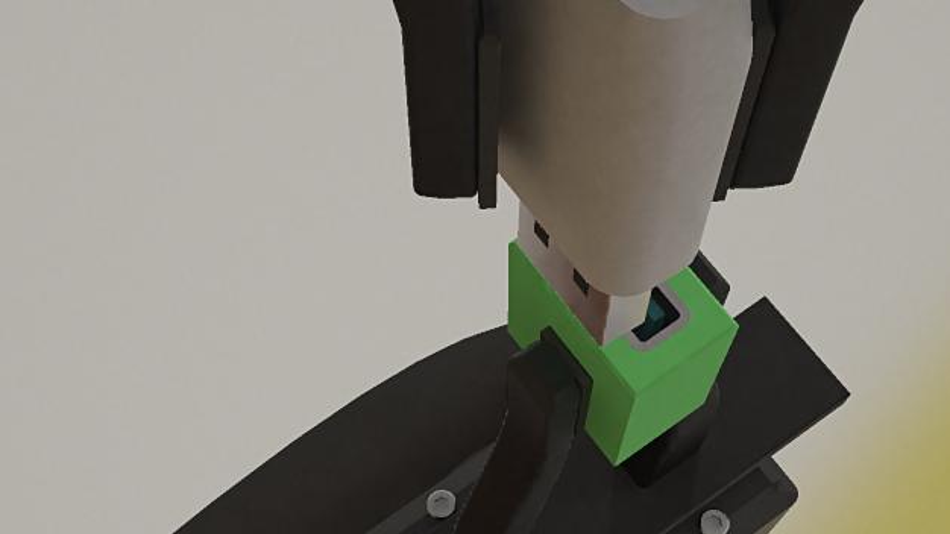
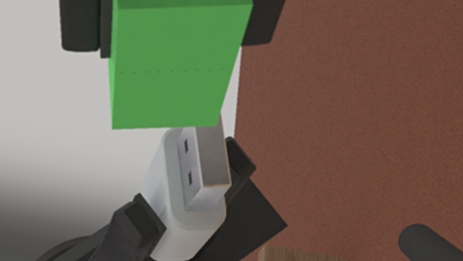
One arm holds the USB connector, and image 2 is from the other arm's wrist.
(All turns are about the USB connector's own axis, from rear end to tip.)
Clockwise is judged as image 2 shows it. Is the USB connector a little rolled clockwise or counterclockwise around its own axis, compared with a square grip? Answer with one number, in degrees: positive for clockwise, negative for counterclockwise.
31.3
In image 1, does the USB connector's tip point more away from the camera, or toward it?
Away
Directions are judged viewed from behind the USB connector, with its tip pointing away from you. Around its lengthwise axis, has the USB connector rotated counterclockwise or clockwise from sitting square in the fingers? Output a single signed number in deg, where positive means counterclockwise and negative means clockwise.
31.3
